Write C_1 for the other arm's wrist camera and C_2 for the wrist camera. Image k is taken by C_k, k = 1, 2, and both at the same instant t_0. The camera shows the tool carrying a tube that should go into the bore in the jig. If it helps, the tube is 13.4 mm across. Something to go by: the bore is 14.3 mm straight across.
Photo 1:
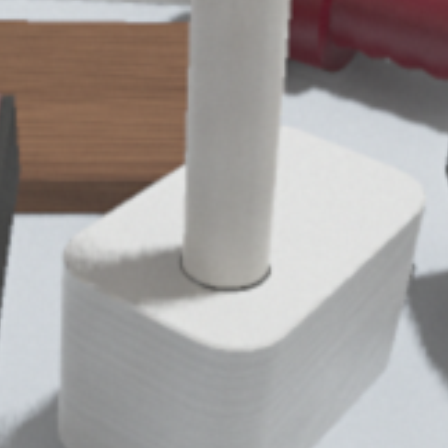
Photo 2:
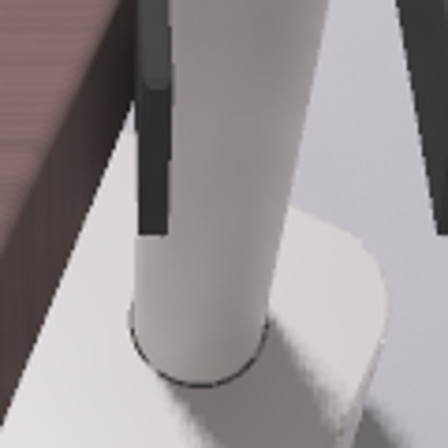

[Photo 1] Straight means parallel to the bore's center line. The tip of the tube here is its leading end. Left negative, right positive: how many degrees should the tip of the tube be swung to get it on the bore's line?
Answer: -2.9°

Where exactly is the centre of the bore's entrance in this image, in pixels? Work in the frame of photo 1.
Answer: (225, 264)

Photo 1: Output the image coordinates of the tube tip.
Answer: (225, 262)

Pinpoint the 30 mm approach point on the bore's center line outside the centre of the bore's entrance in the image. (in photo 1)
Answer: (245, 92)

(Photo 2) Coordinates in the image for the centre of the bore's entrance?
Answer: (198, 320)

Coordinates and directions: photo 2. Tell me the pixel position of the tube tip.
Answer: (197, 318)

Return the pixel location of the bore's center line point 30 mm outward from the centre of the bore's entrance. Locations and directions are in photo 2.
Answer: (211, 200)

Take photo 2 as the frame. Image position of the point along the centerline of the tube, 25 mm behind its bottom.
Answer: (208, 232)

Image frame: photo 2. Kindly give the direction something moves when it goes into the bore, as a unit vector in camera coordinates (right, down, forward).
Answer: [0.00, 0.57, 0.82]

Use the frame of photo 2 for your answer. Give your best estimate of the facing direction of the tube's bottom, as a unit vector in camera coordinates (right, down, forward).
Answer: [0.01, 0.53, 0.85]

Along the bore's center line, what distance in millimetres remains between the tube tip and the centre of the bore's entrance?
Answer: 0.4 mm

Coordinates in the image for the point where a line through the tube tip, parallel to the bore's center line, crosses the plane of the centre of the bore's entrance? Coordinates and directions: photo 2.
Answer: (197, 319)

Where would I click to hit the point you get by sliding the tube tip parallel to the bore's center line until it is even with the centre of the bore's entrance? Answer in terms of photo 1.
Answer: (225, 264)
